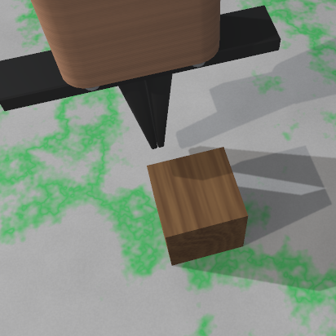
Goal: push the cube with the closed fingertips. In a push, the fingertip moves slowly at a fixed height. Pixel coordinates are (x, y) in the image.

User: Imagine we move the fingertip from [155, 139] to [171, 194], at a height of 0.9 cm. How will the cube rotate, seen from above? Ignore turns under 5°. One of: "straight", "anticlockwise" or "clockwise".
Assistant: anticlockwise
